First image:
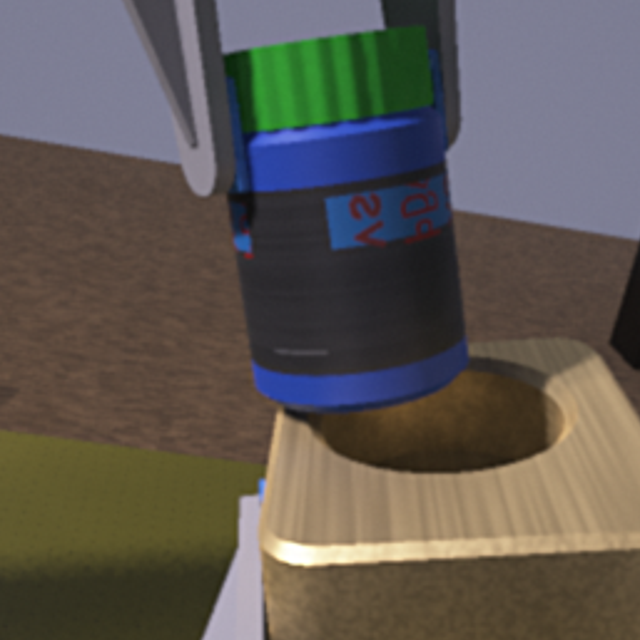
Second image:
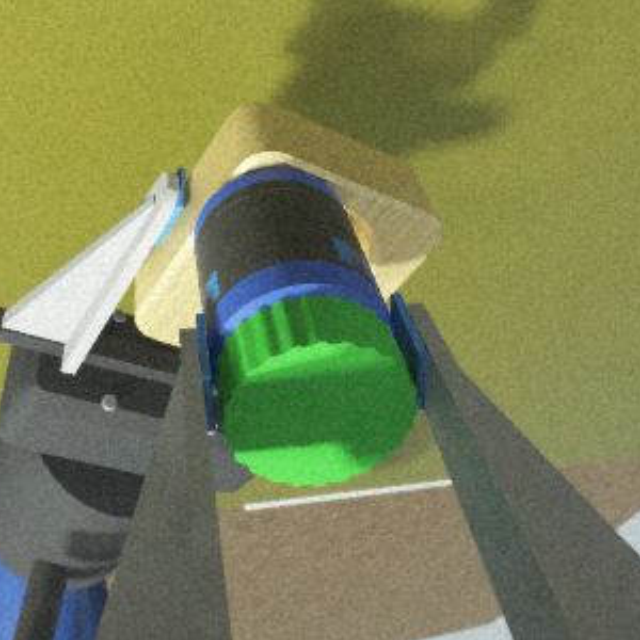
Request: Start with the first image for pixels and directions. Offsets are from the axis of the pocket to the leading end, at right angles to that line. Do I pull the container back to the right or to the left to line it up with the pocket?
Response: right
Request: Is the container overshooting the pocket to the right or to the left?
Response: left
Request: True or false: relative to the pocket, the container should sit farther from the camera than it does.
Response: False
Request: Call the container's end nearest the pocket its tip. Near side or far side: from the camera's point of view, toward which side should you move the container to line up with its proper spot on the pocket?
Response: Near side
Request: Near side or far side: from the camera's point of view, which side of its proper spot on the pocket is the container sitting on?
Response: Far side
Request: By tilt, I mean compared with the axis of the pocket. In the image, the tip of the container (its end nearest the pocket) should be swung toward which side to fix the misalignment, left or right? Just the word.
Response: left
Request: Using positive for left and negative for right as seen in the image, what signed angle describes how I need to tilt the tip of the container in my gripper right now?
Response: 3°
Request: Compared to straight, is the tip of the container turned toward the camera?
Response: Yes
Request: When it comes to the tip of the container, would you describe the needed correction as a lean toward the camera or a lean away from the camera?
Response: Away
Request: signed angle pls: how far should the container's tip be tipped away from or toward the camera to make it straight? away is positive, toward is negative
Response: +6°
